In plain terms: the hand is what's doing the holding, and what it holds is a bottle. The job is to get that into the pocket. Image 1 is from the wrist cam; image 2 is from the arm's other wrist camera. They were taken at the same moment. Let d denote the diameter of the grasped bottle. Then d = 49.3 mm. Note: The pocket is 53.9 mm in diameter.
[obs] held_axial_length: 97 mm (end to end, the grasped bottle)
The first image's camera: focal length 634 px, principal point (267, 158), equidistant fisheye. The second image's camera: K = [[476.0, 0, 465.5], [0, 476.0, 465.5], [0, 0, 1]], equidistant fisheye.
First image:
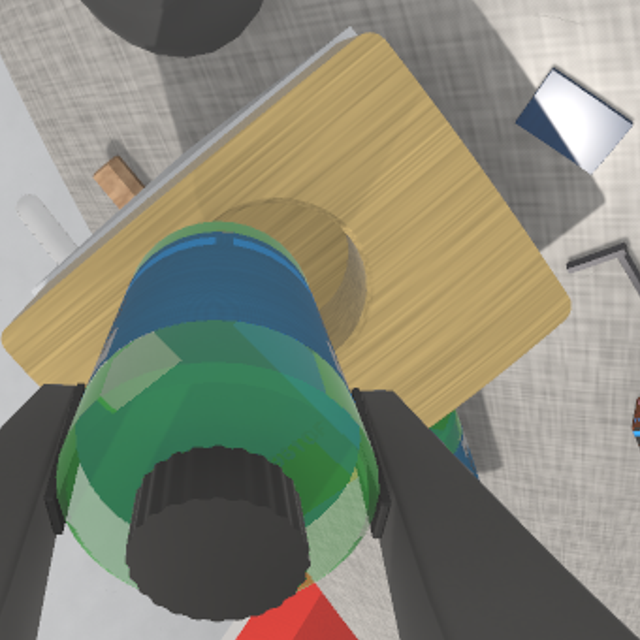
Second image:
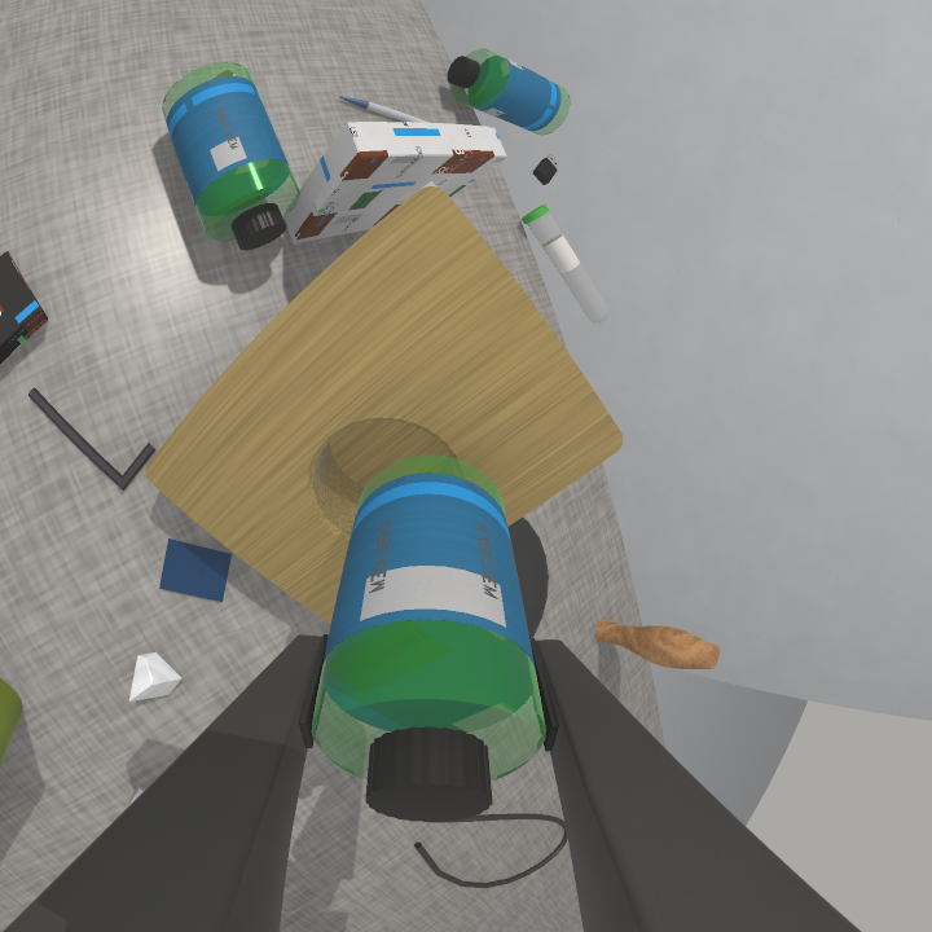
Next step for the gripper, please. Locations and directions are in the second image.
Tilt the bottle's rear end 3 degrees right, pivoting on its leading end. Move the bottle 16.1 mm left. Then slide it straight in.
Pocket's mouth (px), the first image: (276, 294)
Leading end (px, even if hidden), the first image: (219, 307)
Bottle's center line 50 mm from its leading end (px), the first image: (218, 399)
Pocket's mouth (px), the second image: (385, 490)
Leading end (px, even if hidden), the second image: (431, 516)
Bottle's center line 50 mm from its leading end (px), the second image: (429, 630)
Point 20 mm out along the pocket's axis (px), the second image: (382, 524)
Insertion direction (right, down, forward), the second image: [-0.09, -0.50, 0.86]
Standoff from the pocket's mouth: 14.3 mm
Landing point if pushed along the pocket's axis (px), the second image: (429, 492)
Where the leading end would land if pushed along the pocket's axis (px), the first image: (221, 290)
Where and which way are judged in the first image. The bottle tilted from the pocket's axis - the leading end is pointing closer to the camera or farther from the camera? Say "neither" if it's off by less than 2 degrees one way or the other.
neither
